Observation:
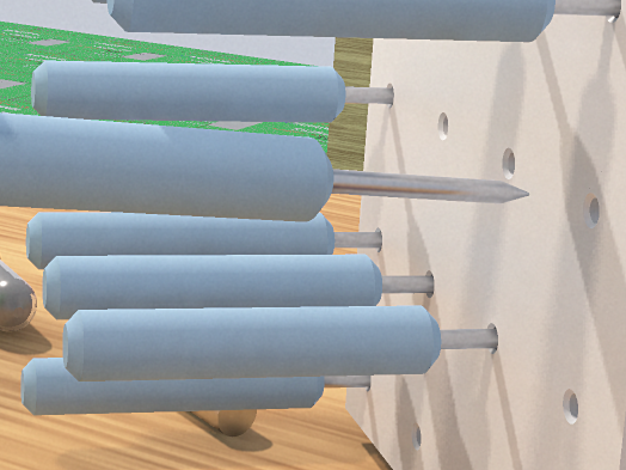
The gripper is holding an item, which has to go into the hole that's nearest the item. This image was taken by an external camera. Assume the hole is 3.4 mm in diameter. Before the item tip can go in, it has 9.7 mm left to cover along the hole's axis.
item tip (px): [528, 194]
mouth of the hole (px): [591, 210]
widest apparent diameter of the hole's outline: 26 px
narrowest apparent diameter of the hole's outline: 12 px
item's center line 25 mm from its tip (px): [366, 183]
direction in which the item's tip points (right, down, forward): [0.90, 0.08, 0.43]
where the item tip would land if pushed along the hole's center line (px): [596, 194]
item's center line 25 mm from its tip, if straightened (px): [346, 193]

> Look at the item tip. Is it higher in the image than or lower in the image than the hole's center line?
higher

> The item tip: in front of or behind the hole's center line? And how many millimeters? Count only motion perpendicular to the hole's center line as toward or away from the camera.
2 mm in front

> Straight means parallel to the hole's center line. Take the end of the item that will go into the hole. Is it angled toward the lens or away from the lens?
Away from the lens

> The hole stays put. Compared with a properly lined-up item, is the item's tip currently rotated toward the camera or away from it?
The tip is rotated 14° away from the camera.
